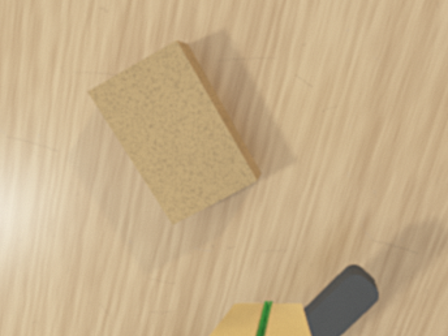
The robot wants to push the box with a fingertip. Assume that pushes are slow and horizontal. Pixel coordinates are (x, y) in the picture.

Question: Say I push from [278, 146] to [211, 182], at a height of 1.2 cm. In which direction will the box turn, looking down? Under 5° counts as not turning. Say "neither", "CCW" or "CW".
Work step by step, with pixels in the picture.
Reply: In the picture, it goes mostly left.
The center of mass is at [180, 135].
The push's line passes below the center of mass.
Pushing left, below the center of mass, turns it clockwise.
Answer: CW
